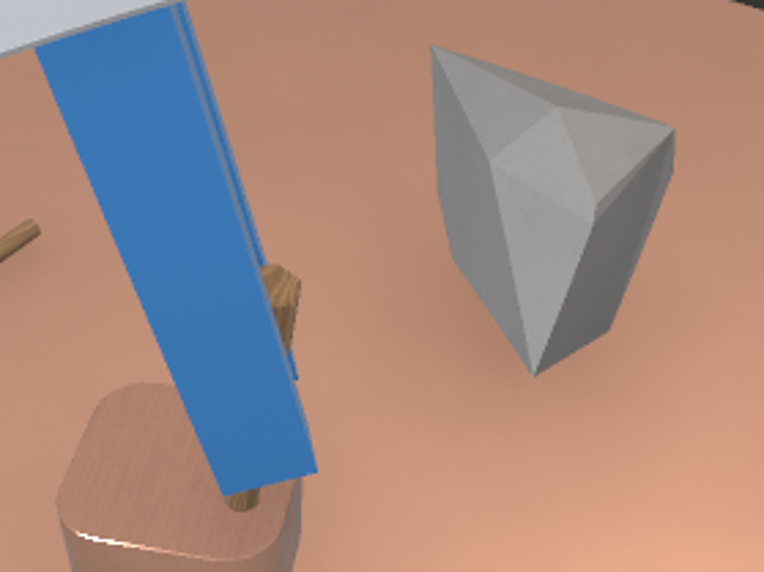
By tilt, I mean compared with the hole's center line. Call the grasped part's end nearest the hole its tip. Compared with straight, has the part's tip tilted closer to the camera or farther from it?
Farther from the camera.

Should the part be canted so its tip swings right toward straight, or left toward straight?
Right

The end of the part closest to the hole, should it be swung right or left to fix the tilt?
It should be swung right.
